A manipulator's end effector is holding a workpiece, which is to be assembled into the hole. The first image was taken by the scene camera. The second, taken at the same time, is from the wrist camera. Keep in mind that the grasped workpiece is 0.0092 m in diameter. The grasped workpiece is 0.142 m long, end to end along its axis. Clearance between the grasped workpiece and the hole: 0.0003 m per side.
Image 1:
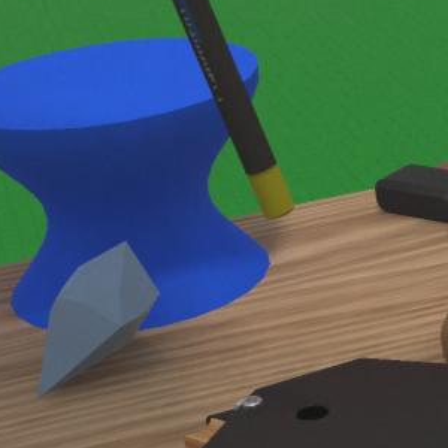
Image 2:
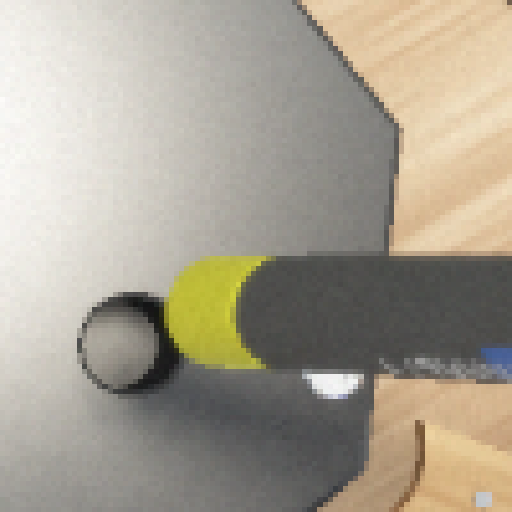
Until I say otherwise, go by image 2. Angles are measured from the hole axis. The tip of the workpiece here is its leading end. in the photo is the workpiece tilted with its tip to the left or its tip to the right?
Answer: left
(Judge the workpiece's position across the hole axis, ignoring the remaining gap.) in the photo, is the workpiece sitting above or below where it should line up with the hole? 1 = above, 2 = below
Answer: 1
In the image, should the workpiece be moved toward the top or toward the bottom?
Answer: Bottom
